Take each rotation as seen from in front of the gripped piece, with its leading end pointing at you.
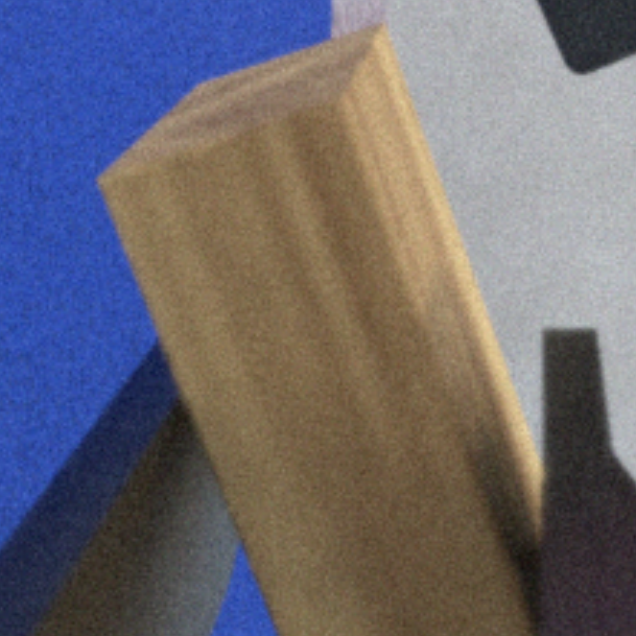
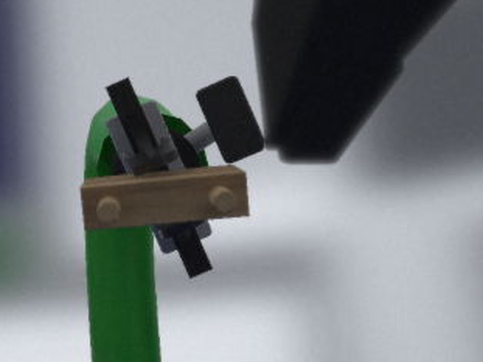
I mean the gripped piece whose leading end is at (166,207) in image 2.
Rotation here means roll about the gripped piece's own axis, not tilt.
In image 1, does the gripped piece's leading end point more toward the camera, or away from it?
away

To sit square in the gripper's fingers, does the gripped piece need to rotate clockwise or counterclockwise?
counterclockwise

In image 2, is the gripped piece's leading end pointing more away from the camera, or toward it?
toward

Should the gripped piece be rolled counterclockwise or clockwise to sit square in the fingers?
counterclockwise
